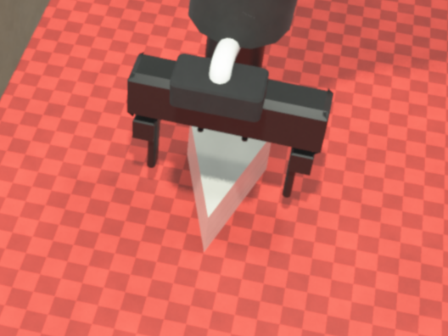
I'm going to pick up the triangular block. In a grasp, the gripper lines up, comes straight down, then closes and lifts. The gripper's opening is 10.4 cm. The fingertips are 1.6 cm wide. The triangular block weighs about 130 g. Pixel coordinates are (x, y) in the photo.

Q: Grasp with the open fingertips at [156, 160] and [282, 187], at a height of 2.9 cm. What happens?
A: It's held firmly, and lifts cleanly.
